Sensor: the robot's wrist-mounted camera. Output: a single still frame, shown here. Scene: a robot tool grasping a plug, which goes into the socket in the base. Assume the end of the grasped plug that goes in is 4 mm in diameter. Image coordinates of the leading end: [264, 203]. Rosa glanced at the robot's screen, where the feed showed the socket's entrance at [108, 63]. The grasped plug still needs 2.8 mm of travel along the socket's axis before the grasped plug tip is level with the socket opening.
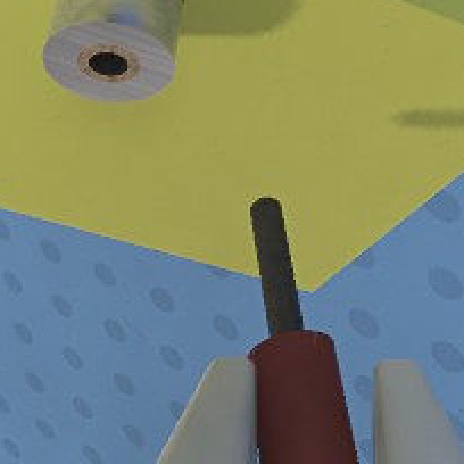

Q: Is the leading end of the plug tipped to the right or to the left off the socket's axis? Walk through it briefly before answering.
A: Leading end at [264, 203]
20 mm back along its center line: [293, 372]
If it were straight, that would be at [258, 377]
The difference has a component of 33.8 px to the right
At about 9.15 px/mm, that's 33.8 / 9.15 = 3.7 mm
Its back end leans asin(3.7 / 20) = 11° that way, so its leading end points to the left
So: left

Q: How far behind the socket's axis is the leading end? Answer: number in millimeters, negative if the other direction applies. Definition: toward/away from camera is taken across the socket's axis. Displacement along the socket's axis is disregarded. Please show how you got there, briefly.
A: Leading end at [264, 203], socket at [108, 63]
Gap along the axis ≈ 2.8 mm
Pushed straight in, it lands at [265, 182]
Its miss has a component of 103.9 px away from the viewer
Scale that way ≈ 4.71 px/mm
Offset = 103.9 / 4.71 = 22.1 mm
So: 22.1

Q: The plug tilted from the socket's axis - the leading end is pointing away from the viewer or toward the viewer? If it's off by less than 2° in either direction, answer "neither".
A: away
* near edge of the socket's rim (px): [108, 51]
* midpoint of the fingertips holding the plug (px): [314, 398]
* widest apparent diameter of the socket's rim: 40 px
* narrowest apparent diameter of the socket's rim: 24 px
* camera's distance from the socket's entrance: 11.1 cm
